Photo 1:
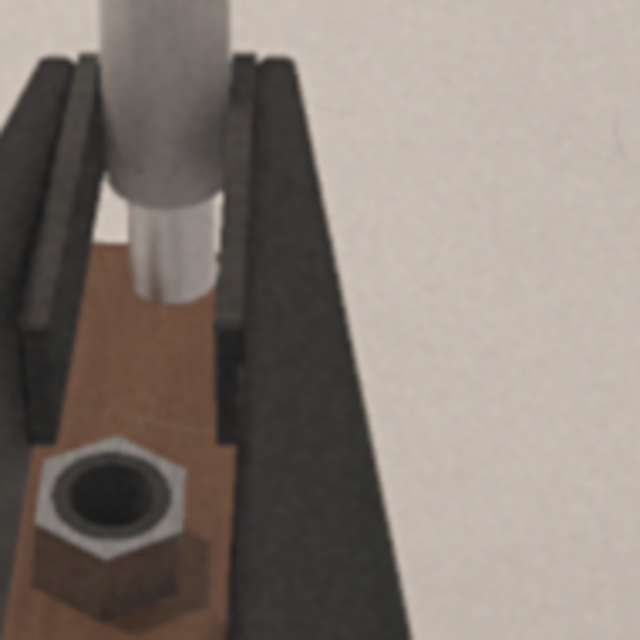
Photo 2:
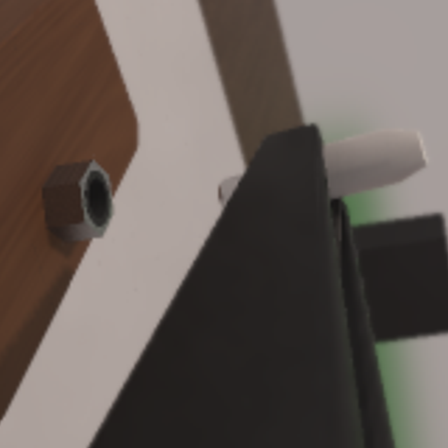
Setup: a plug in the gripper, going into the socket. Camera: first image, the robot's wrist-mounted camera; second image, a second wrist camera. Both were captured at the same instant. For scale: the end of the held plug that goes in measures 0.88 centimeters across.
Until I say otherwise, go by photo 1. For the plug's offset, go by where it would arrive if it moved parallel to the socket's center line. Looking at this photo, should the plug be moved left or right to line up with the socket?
It should be moved left.

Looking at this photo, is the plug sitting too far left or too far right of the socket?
It's sitting too far right.

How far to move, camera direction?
1.0 mm away from the camera.

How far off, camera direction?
1.0 mm too close to the camera.

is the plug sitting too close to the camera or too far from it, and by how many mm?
too close to the camera, 1.0 mm

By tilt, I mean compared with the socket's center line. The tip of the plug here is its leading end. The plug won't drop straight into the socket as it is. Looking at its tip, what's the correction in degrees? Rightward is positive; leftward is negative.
-6°

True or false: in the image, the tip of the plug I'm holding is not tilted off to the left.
True
